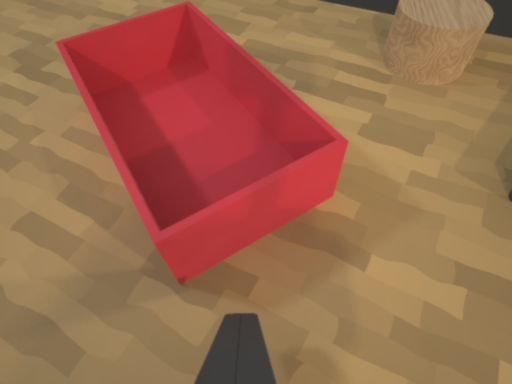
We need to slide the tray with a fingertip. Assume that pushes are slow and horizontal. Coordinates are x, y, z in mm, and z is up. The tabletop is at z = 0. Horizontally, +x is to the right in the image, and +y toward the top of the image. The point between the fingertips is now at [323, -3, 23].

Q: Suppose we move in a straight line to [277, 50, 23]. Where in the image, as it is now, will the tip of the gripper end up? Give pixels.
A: [153, 210]

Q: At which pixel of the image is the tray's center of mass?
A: [187, 122]

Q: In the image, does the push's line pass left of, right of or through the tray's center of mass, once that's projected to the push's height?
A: Left of it

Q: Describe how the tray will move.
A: It slides, and turns clockwise by about 10° (seen from above).
